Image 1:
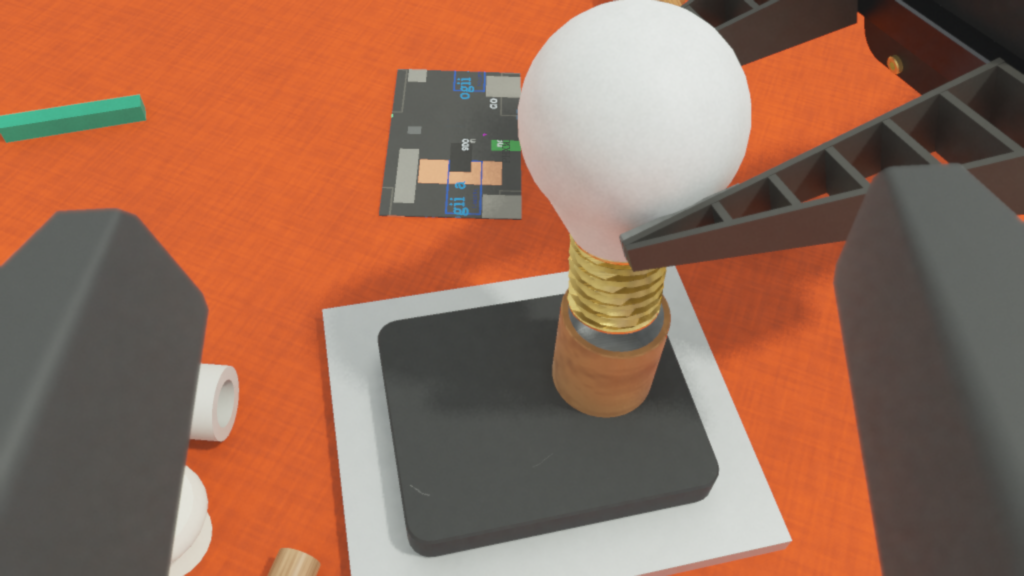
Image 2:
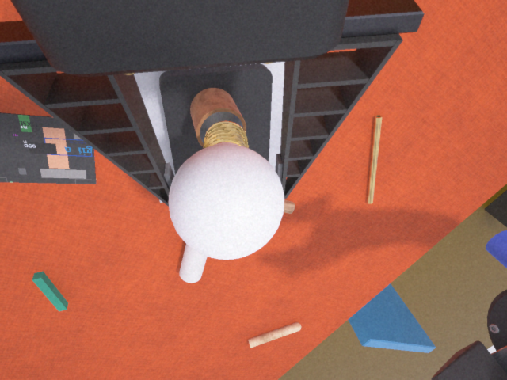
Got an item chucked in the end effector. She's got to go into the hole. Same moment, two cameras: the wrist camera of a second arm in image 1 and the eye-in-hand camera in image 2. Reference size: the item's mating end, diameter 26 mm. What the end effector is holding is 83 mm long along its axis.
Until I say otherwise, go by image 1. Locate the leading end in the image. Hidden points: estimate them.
(613, 303)
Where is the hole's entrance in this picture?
(616, 311)
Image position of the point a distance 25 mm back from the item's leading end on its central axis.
(621, 231)
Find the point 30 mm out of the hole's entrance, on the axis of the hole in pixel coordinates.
(632, 242)
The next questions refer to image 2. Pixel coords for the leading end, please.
(225, 139)
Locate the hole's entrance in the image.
(222, 132)
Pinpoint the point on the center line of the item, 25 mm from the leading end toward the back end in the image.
(226, 162)
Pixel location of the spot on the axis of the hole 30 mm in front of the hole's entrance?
(232, 158)
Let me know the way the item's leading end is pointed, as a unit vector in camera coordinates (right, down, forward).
[-0.08, -0.62, 0.78]
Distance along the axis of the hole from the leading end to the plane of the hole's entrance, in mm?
6 mm
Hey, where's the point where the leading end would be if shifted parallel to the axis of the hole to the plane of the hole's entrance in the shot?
(224, 134)
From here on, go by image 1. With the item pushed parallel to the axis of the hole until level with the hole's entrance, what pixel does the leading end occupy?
(611, 315)
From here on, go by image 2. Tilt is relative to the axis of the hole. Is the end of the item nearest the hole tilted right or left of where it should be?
right
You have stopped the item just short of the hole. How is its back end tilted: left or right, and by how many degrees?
Left, 10°
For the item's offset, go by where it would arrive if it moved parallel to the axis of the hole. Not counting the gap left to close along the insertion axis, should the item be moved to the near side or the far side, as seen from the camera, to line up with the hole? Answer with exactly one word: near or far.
near
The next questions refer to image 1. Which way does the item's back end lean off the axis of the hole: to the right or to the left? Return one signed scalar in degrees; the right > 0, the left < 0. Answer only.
-5
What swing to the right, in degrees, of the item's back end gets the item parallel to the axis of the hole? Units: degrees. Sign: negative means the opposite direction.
5
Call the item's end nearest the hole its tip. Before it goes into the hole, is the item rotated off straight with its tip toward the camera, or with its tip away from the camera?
It's rotated with its tip toward the camera.
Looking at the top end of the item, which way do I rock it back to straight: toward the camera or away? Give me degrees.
Toward the camera, 10°
